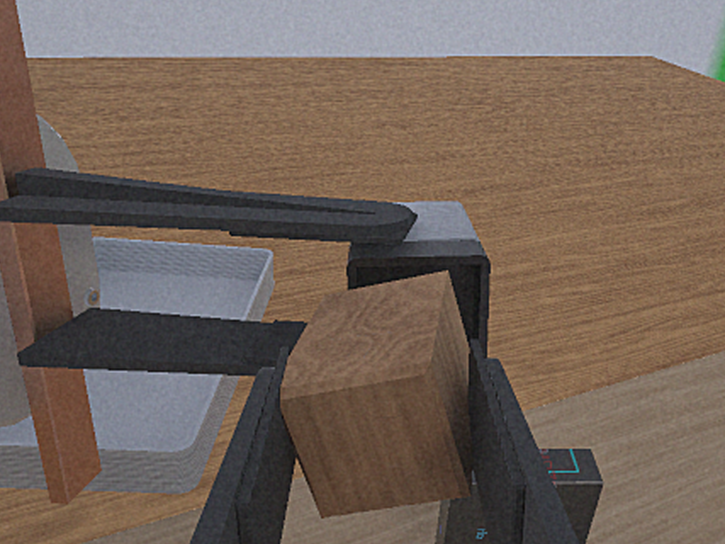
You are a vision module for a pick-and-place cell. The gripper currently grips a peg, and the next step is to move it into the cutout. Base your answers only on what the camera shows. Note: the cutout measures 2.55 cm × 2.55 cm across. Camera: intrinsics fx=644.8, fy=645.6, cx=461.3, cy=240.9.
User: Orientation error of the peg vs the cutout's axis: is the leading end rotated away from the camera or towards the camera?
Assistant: towards

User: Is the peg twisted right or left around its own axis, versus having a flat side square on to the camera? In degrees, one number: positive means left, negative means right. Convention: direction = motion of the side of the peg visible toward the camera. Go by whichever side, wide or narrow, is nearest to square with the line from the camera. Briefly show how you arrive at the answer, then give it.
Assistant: Across its leading end, its midline runs from (350, 345) to (457, 325)
Square to the camera, that would run from (349, 320) to (457, 350)
So it's rolled about 29° left
=> 29

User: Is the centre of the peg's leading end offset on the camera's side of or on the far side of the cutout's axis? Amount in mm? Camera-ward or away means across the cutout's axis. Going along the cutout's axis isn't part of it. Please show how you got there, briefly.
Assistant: Leading end at (403, 335), cutout at (419, 322)
Gap along the axis ≈ 5.8 mm
Pushed straight in, it lands at (402, 323)
Its miss has a component of 1.5 px towards the camera
Scale that way ≈ 4.33 px/mm
Offset = 1.5 / 4.33 = 0.3 mm
=> 0.3 mm to the camera's side

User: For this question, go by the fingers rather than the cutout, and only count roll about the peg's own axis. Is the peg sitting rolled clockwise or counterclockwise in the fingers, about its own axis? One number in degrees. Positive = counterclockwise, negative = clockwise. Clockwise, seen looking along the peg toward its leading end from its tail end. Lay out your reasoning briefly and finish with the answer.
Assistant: Across its leading end, its midline runs from (350, 345) to (457, 325)
Square in the fingers, that would run from (347, 332) to (459, 338)
So it's rolled about 15° counterclockwise
=> 15

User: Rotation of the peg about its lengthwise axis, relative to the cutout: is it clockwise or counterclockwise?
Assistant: counterclockwise

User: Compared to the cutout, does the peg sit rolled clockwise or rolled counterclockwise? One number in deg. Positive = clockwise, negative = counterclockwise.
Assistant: -15

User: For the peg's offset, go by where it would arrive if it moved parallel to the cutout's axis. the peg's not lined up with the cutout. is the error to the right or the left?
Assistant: to the left

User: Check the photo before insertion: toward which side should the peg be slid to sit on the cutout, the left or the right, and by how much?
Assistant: The right, 3.6 mm

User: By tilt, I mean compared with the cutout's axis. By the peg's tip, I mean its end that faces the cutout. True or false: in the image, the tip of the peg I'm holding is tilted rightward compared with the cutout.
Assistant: True

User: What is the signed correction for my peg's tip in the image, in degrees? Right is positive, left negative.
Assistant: -11°
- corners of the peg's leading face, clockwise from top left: (333, 296), (444, 274), (471, 373), (366, 391)
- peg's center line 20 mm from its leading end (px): (387, 393)
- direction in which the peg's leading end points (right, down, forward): [0.06, -0.36, 0.93]
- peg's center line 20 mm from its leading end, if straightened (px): (408, 388)
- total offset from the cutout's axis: 3.6 mm
